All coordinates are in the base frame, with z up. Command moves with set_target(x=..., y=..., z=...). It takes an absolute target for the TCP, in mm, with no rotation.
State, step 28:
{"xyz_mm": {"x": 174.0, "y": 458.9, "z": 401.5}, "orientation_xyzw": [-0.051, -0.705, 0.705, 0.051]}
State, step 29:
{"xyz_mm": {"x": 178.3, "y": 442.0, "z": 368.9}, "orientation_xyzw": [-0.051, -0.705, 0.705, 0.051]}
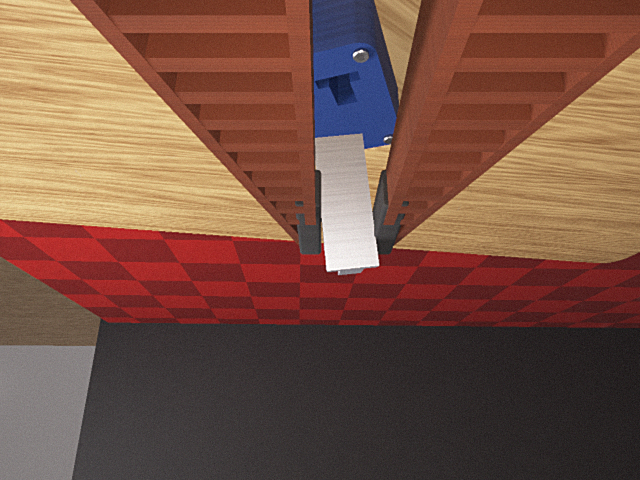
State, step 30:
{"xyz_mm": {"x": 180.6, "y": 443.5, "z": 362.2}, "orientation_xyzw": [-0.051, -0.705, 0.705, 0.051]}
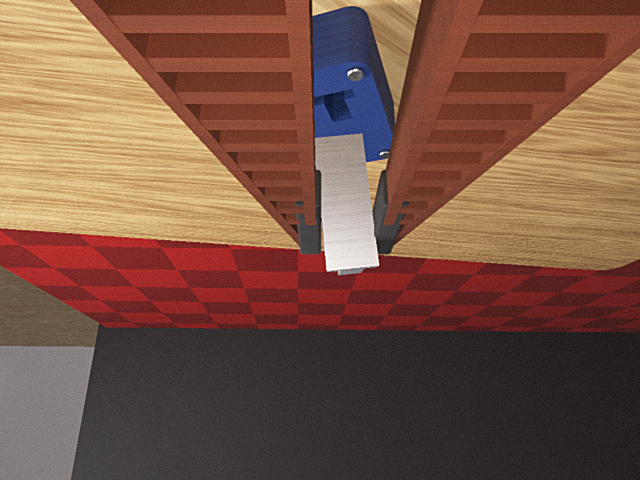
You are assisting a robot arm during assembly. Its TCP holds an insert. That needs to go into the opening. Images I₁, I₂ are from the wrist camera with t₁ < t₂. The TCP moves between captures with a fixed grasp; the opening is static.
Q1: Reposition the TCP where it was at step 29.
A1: set_target(x=178.3, y=442.0, z=368.9)

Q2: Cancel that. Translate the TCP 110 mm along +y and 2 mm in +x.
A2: set_target(x=182.6, y=553.5, z=362.2)
